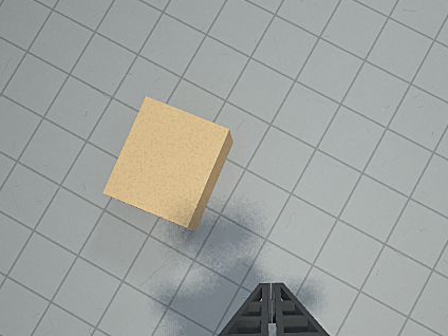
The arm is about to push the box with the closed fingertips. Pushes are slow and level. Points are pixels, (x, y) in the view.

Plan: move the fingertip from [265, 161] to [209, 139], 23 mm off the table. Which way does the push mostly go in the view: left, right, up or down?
left

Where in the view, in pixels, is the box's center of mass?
[171, 166]

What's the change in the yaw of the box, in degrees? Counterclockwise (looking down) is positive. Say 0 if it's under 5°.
13
